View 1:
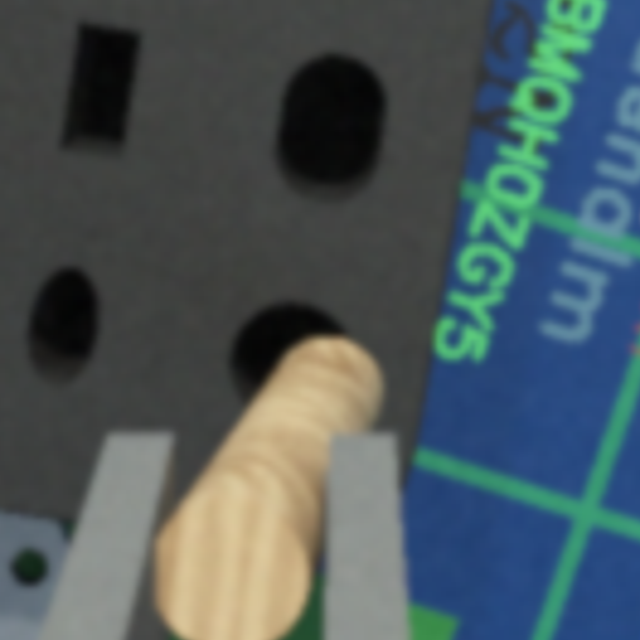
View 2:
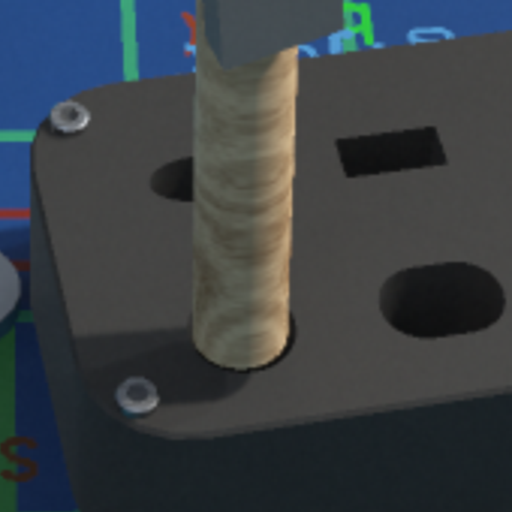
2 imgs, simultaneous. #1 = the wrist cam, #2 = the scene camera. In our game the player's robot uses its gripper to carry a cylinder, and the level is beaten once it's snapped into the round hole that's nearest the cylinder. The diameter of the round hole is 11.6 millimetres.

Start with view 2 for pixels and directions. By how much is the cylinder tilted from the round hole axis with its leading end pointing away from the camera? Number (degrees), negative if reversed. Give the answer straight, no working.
-5
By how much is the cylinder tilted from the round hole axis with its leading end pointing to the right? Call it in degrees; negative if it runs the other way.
2
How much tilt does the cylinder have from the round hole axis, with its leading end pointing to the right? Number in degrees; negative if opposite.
2
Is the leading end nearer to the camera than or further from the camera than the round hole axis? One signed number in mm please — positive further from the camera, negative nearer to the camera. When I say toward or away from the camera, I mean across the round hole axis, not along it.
-3.8
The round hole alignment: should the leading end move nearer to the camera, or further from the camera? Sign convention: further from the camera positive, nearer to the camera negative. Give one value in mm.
3.8
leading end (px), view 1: (328, 392)
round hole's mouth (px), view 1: (291, 364)
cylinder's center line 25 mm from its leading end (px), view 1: (297, 448)
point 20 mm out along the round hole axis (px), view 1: (287, 406)
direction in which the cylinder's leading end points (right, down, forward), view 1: [0.09, -0.09, 0.99]
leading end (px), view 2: (239, 333)
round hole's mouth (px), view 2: (241, 328)
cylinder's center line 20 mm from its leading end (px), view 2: (242, 194)
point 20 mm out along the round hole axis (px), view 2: (250, 205)
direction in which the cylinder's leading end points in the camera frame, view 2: [0.01, 0.79, 0.61]
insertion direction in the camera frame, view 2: [-0.02, 0.74, 0.68]
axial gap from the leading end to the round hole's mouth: 4.1 mm
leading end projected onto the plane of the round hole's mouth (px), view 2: (237, 357)
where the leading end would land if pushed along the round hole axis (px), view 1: (328, 383)
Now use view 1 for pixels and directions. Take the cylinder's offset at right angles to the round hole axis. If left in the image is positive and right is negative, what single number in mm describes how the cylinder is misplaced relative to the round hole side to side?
-3.4 mm
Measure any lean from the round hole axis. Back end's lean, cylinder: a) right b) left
b
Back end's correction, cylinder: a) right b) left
a
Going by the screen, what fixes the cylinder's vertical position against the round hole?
Bring it higher
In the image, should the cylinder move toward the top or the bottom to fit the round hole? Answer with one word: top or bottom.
top
